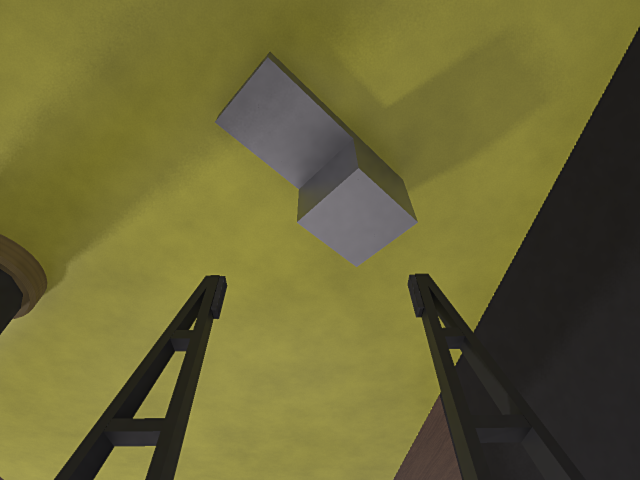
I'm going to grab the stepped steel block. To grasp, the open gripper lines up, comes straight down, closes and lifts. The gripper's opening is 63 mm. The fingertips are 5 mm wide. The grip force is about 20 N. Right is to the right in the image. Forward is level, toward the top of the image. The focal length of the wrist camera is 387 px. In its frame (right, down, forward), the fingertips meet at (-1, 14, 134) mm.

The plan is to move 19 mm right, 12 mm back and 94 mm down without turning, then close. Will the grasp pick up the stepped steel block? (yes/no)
no

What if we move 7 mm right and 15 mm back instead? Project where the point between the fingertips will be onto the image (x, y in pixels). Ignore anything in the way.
(337, 309)

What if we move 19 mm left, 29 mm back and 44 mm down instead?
(277, 258)

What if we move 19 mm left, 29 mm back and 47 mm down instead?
(279, 254)
